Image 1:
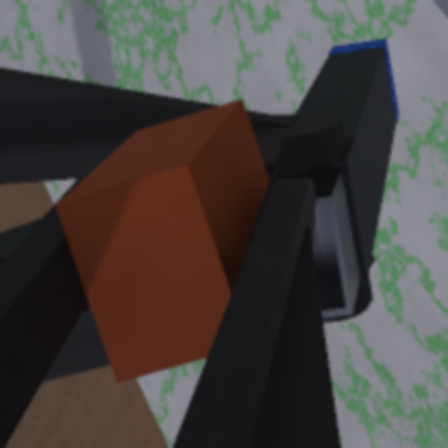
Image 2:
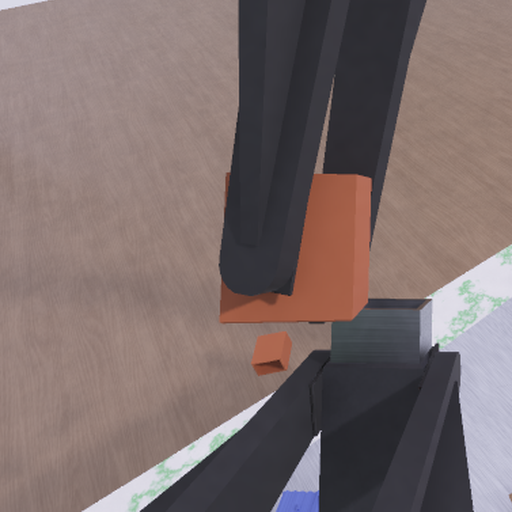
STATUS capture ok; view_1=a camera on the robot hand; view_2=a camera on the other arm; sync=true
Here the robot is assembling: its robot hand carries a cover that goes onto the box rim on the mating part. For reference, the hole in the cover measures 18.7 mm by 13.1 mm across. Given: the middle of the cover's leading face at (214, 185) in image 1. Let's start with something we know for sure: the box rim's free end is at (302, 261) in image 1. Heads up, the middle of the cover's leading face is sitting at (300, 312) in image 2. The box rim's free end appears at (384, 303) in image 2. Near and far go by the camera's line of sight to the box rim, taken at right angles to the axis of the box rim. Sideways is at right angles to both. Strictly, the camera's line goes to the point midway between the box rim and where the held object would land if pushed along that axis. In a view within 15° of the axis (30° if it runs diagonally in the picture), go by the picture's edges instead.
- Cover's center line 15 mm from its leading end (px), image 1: (181, 233)
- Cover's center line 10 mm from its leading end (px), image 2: (302, 258)
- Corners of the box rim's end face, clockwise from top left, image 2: (332, 308), (353, 297), (432, 299), (420, 310)
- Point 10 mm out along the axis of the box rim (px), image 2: (386, 254)
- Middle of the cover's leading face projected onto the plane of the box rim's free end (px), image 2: (300, 313)
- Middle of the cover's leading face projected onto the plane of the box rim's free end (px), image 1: (214, 185)

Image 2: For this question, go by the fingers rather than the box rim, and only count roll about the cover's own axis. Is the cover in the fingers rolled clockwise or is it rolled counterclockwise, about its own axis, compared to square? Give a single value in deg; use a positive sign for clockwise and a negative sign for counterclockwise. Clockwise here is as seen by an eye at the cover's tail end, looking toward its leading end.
-18

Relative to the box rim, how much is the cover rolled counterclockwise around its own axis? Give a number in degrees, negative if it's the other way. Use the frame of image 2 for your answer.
+9

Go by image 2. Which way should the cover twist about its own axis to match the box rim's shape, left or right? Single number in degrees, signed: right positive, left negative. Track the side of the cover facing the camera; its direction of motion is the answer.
-9

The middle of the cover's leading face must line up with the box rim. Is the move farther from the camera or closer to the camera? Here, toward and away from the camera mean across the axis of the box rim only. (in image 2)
Farther

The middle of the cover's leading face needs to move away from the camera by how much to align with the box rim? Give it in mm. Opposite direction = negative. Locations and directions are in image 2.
+5.6

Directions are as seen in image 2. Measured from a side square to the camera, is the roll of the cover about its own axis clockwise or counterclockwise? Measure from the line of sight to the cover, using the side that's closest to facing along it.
Clockwise

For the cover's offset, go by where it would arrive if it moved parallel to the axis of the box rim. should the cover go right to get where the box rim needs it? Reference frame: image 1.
yes

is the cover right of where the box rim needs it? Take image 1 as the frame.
no
